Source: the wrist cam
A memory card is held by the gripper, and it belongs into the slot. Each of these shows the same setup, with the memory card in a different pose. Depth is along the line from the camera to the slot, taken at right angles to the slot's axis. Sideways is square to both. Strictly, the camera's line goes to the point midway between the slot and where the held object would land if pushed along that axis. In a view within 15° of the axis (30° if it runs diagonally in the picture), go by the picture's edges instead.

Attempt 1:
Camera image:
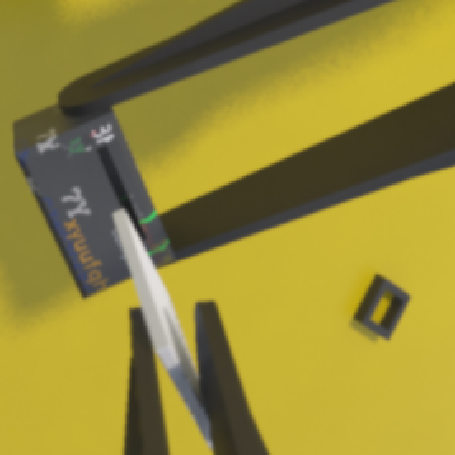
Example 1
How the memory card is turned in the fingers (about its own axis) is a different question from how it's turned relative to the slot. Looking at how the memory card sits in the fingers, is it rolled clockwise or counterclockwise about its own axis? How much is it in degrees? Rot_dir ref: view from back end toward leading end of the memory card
Counterclockwise, 20.0 degrees

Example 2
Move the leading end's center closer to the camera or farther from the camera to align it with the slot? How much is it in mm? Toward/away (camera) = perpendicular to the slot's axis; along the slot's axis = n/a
Closer, 0.1 mm

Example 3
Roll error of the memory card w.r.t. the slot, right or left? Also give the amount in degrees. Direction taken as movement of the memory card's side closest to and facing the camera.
Left, 2.6 degrees

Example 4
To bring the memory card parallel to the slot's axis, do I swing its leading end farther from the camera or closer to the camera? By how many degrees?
Farther, 9.1 degrees

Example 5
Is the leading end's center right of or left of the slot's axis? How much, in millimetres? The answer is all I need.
0.0 mm

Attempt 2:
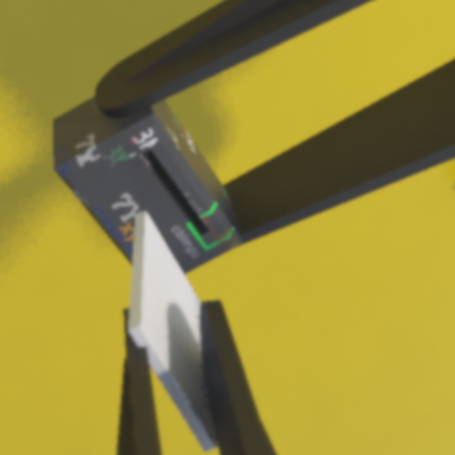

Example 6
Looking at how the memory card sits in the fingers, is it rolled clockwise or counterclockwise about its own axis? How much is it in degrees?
Counterclockwise, 26.0 degrees

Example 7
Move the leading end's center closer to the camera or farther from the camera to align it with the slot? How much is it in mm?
Closer, 5.6 mm

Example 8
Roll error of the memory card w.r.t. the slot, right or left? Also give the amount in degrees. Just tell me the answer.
Right, 2.2 degrees

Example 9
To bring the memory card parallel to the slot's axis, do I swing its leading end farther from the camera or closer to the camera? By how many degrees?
Closer, 10.9 degrees

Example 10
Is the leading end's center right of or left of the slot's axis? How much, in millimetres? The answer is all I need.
Left, 3.8 mm

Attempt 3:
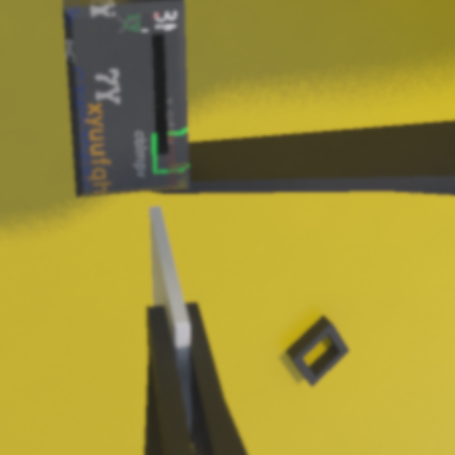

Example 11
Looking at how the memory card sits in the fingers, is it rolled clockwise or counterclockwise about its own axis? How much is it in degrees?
0.0 degrees

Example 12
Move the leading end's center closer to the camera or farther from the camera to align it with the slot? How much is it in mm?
Closer, 28.6 mm

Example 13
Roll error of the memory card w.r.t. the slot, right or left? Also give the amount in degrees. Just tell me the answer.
0.0 degrees

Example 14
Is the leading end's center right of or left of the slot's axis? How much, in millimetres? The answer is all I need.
Left, 7.5 mm

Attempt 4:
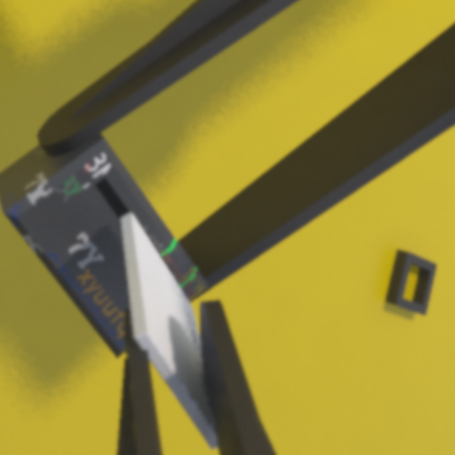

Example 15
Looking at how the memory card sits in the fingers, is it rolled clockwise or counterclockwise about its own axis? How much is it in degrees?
Counterclockwise, 26.6 degrees

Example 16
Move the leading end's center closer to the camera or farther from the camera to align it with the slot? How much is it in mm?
Closer, 6.9 mm

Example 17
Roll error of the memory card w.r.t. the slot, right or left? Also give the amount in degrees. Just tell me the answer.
Right, 2.6 degrees

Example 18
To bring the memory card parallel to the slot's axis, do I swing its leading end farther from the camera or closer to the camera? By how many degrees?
Farther, 0.5 degrees

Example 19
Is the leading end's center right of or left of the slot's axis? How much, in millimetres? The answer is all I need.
Right, 0.1 mm

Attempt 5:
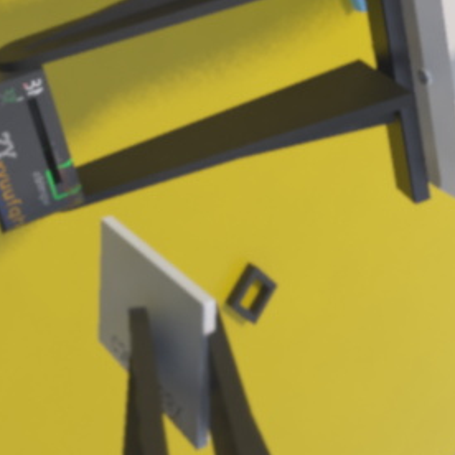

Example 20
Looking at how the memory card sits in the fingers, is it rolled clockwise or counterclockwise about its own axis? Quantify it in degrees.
Clockwise, 5.1 degrees

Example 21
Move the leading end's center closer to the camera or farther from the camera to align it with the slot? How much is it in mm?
Closer, 3.4 mm

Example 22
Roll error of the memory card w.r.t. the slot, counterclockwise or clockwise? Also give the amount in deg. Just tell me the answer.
Clockwise, 17.9 degrees

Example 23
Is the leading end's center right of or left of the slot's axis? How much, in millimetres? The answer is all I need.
0.0 mm

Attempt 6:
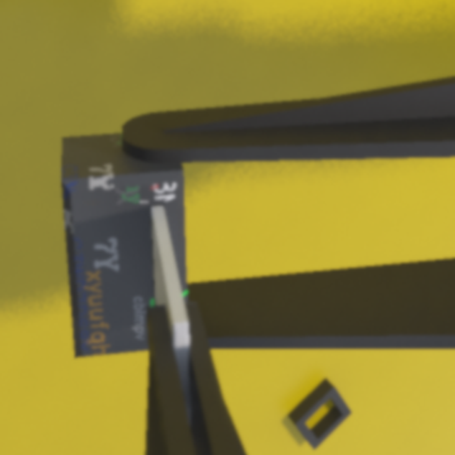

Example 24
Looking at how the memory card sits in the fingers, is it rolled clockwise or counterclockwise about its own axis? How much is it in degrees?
0.0 degrees

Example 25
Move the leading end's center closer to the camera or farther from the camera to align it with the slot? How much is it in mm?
0.0 mm

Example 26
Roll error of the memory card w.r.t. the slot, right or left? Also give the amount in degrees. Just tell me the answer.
0.0 degrees

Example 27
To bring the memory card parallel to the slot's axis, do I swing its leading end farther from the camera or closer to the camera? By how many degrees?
0.0 degrees

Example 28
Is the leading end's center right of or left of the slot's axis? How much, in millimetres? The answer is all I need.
0.0 mm
